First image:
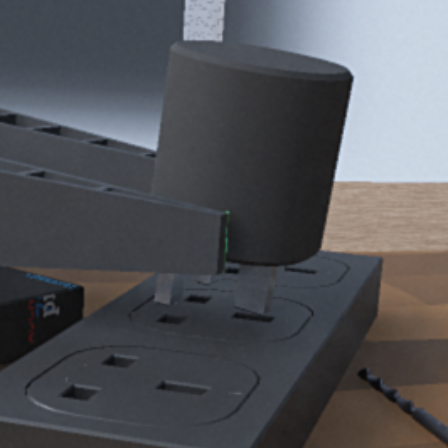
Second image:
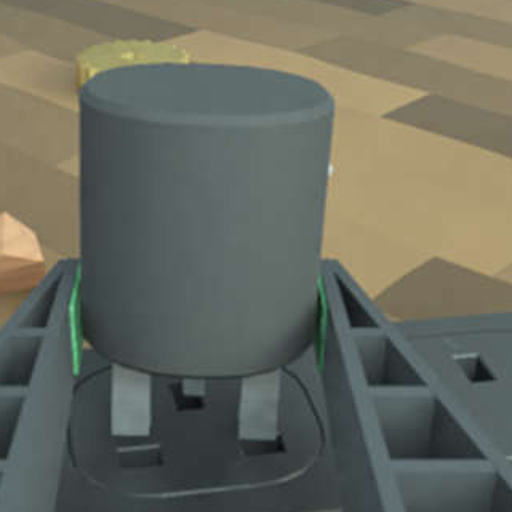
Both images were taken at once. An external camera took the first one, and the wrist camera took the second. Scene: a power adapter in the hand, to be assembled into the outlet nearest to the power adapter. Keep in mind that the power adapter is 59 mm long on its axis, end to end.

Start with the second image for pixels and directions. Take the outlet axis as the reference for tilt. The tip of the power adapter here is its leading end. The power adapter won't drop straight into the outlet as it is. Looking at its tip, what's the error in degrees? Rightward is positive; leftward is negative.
-2°

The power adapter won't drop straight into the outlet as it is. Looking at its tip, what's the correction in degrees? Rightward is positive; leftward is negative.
+2°

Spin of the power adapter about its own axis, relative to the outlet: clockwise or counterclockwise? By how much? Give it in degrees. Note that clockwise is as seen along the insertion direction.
Clockwise, 10 degrees

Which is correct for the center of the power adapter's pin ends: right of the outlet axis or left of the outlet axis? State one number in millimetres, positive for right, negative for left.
0

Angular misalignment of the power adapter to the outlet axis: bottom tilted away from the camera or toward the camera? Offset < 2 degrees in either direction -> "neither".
Toward

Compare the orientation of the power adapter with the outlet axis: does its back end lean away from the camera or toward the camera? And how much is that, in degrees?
Away, 7 degrees

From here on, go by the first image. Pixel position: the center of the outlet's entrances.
(223, 313)

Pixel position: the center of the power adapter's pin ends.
(223, 302)

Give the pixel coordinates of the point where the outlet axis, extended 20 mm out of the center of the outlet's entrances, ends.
(228, 232)

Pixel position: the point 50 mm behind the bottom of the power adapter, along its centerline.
(256, 96)

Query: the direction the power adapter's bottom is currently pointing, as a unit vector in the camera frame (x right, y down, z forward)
[-0.15, 0.93, 0.34]

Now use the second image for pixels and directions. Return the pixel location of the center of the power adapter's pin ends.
(193, 406)

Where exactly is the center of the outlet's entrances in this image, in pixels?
(192, 418)

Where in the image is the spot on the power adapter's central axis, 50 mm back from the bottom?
(205, 141)

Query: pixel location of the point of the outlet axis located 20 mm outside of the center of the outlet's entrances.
(193, 326)

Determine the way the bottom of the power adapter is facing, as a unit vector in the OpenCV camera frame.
[-0.04, 0.92, 0.39]

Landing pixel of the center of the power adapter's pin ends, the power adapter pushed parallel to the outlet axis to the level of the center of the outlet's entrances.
(193, 419)

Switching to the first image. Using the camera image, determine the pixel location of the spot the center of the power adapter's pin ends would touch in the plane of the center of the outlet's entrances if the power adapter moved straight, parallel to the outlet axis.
(222, 313)

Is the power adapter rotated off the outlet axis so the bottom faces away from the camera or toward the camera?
Away

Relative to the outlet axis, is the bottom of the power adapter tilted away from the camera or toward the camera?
Away

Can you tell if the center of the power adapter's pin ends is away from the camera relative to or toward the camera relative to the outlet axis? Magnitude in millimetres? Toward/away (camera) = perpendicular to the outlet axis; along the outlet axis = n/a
0 mm
